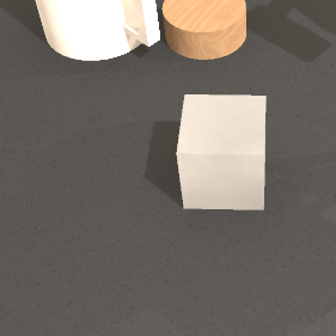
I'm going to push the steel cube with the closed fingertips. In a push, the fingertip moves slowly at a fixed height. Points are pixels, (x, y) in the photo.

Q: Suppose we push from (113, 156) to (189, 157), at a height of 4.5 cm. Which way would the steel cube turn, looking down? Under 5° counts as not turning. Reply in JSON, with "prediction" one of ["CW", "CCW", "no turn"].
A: {"prediction": "CCW"}
